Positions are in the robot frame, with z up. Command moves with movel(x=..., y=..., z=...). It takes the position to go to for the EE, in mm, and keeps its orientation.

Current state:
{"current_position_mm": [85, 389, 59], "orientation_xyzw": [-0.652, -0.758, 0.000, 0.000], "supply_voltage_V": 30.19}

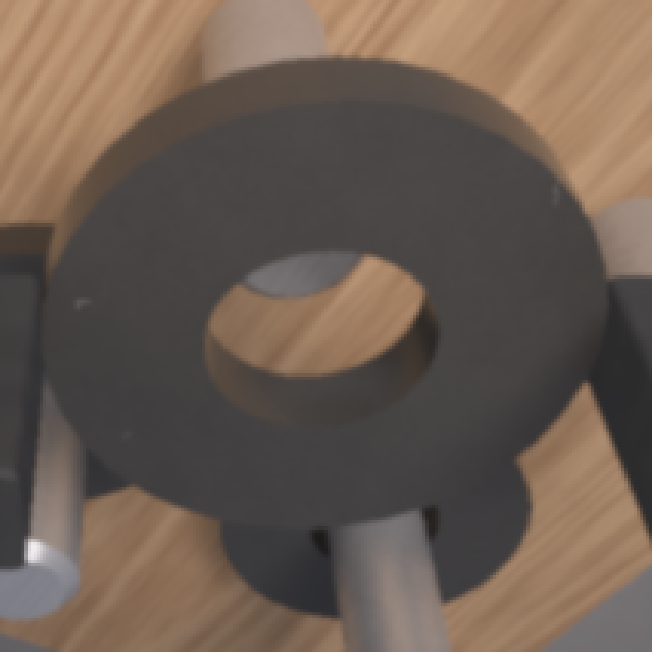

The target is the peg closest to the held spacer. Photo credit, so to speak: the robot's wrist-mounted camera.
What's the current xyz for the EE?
[85, 389, 59]
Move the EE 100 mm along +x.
movel(x=185, y=389, z=59)
